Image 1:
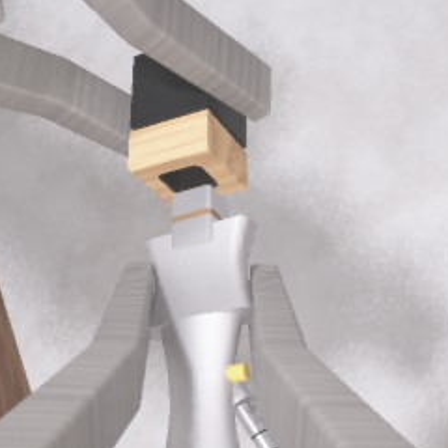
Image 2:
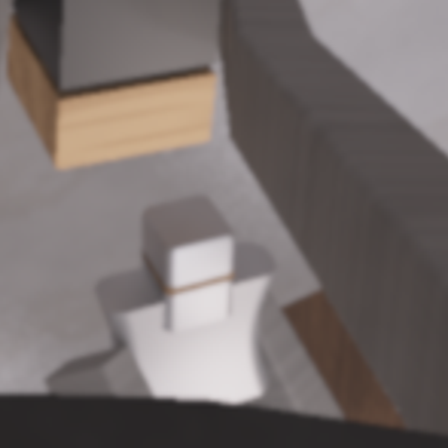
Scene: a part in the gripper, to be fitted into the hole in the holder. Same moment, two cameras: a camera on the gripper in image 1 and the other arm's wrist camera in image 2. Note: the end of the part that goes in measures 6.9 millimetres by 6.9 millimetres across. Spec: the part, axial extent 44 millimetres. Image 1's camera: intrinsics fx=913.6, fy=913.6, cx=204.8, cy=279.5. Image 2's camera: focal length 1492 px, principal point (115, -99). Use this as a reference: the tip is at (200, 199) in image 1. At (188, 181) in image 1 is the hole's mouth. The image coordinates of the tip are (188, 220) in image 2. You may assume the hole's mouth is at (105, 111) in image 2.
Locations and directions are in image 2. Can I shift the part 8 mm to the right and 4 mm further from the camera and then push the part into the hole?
Not yet. That move goes the wrong way. Tilt the part's rear end 3.0 degrees to the left, pivoting on its tip. Shift the part 8 mm to the left and 4 mm further from the camera. Then push it straight in.
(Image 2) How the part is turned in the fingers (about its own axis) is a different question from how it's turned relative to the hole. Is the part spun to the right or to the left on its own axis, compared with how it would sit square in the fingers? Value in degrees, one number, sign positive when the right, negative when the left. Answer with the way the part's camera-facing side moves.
-28.3
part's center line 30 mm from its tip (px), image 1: (201, 385)
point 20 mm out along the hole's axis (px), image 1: (186, 292)
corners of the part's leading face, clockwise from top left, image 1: (169, 194), (210, 182), (230, 204), (191, 215)
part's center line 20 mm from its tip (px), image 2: (182, 387)
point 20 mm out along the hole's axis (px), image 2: (94, 281)
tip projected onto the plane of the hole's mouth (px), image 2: (195, 144)
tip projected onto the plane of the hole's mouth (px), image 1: (201, 151)
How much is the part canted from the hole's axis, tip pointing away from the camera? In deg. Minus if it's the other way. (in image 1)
3.2
